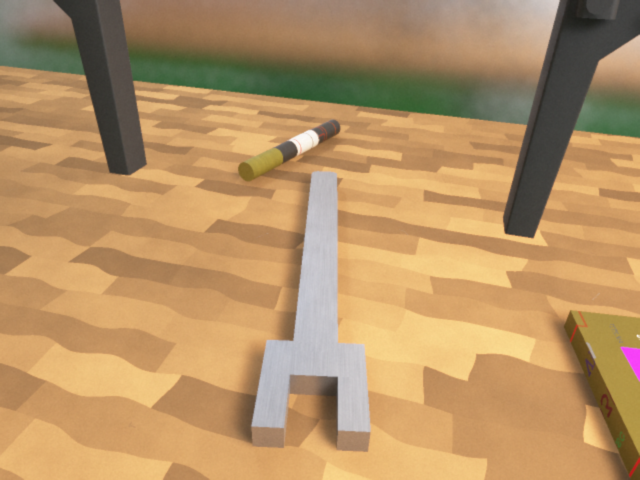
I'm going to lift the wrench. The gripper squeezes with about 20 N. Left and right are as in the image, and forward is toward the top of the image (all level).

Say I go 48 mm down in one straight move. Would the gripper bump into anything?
No
